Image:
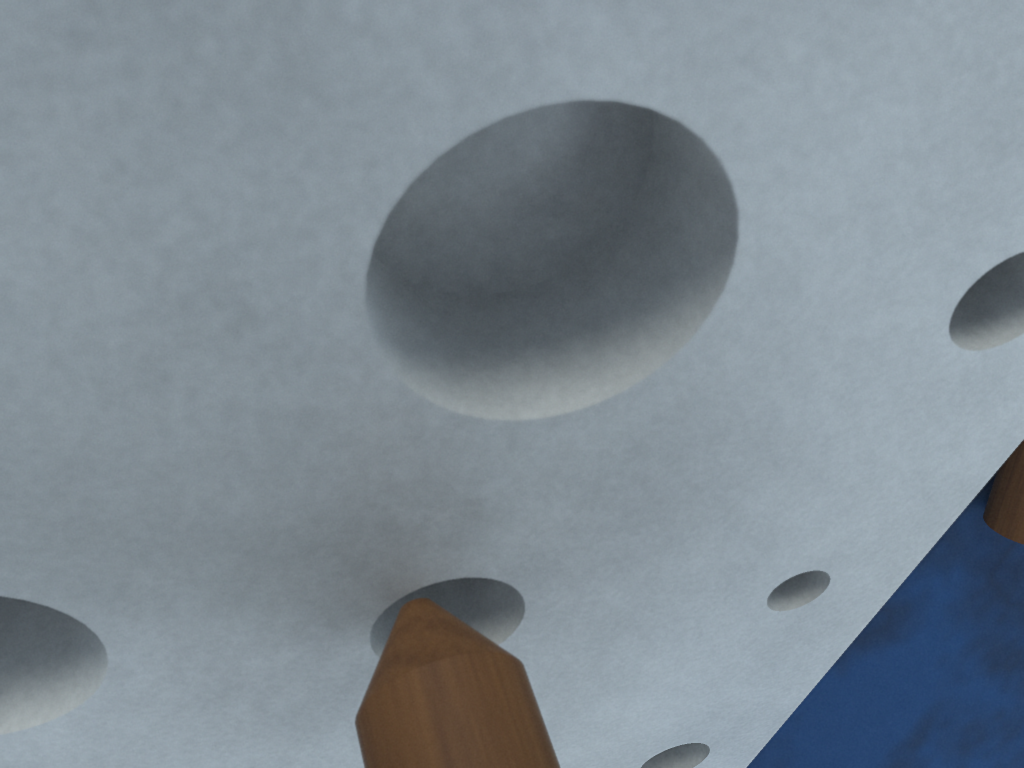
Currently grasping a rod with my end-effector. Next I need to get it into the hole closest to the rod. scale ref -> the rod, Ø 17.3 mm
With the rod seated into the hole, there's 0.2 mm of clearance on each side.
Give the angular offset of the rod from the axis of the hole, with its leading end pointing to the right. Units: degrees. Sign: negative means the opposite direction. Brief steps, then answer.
Leading end at (416, 607)
10 mm back along its center line: (441, 695)
If it were straight, that would be at (434, 693)
The difference has a component of 6.8 px to the right
At about 10.31 px/mm, that's 6.8 / 10.31 = 0.7 mm
Its back end leans asin(0.7 / 10) = 4° that way, so its leading end points to the left
So: -4

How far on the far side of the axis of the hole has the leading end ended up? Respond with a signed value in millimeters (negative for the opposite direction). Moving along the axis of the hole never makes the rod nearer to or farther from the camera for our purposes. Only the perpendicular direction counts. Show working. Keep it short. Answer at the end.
Leading end at (416, 607), hole at (448, 625)
Gap along the axis ≈ 0.3 mm
Pushed straight in, it lands at (415, 604)
Its miss has a component of 28.2 px nearer to the camera
Scale that way ≈ 4.95 px/mm
Offset = 28.2 / 4.95 = 5.7 mm
So: -5.7

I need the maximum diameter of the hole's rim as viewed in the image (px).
159 px

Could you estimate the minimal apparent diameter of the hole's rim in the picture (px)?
83 px

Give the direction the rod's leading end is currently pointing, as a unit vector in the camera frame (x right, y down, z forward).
[-0.32, -0.71, 0.63]

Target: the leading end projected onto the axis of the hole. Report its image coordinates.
(449, 627)

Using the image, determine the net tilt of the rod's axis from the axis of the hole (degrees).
6 deg
